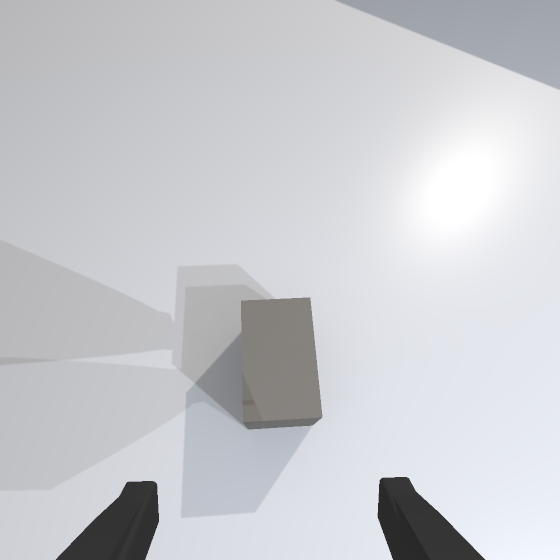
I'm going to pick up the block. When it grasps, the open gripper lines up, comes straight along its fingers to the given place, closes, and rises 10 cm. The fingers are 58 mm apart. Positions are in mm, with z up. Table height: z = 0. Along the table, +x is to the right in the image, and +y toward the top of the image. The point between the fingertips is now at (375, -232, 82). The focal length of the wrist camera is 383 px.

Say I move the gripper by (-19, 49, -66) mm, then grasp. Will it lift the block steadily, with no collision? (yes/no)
no
